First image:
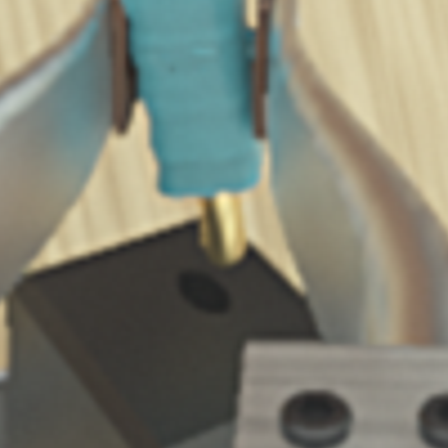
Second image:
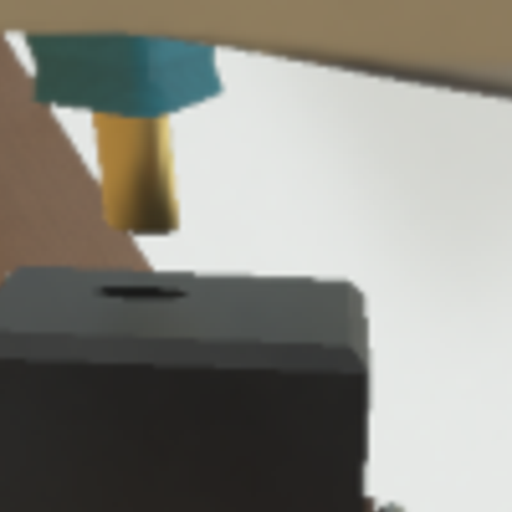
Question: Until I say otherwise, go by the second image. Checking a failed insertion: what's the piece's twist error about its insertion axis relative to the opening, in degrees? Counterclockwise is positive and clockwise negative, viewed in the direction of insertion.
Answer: -36.0°
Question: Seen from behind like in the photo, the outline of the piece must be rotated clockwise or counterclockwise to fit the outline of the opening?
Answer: counterclockwise
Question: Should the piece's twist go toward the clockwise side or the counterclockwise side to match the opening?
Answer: counterclockwise
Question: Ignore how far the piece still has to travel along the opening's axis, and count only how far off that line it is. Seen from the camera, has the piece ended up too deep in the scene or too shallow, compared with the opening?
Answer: Too deep
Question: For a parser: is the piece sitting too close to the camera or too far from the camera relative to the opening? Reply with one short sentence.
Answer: It is too far from the camera.
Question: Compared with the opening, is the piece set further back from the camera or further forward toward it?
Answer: Further back
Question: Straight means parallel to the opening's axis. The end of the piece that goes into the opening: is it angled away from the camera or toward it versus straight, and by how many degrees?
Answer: Away from the camera, 8.0°
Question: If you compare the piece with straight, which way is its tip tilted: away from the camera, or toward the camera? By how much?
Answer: Away from the camera, 8.0 degrees
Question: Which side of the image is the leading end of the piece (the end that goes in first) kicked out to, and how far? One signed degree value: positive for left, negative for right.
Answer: -6.4°
